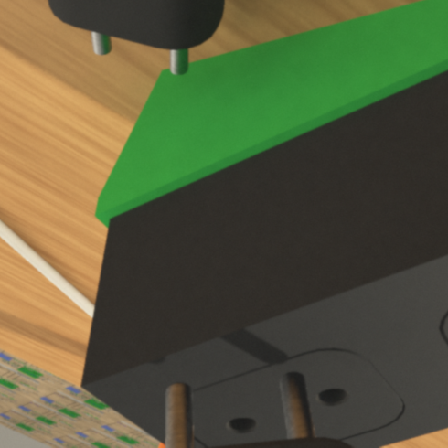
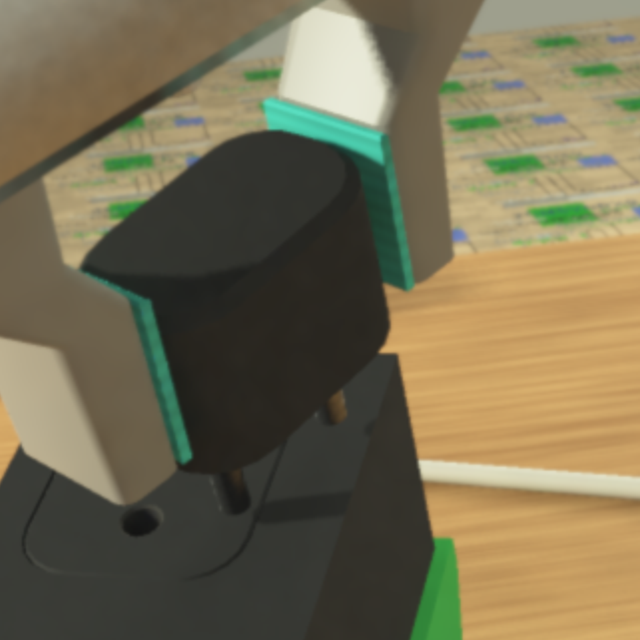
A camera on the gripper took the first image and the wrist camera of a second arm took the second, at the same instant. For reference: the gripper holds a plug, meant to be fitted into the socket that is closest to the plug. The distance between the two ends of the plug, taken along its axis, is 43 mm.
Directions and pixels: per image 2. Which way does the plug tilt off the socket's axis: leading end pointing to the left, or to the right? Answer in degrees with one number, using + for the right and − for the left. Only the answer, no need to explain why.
+1
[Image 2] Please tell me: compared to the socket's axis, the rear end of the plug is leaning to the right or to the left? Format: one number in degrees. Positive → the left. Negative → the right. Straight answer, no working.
+1
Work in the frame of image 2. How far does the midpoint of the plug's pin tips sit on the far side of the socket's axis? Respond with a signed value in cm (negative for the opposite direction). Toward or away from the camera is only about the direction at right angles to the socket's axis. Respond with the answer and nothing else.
-0.77
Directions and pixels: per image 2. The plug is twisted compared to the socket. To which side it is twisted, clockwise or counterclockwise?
Clockwise
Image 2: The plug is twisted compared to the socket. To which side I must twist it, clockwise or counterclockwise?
Counterclockwise
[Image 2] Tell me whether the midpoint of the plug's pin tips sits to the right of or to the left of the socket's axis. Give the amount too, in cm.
Right, 1.63 cm
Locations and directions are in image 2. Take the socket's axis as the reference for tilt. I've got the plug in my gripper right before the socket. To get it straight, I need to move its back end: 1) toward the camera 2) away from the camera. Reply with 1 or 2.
2
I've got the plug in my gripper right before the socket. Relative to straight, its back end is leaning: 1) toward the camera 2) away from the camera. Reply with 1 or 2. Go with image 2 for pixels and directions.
1
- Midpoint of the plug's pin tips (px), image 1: (236, 382)
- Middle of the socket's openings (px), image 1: (286, 411)
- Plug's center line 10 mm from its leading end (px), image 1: (241, 440)
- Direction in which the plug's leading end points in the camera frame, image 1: [-0.10, -0.59, 0.80]
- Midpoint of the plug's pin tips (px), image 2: (284, 460)
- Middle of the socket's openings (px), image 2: (162, 471)
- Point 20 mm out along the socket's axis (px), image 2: (128, 359)
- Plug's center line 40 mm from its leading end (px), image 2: (221, 234)
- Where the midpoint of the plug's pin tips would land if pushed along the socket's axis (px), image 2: (288, 474)
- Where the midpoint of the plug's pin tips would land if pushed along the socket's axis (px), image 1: (235, 368)
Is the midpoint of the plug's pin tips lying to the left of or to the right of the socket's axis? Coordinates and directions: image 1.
Left
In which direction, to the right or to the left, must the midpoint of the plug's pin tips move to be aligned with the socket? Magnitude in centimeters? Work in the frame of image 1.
Right, 0.87 cm
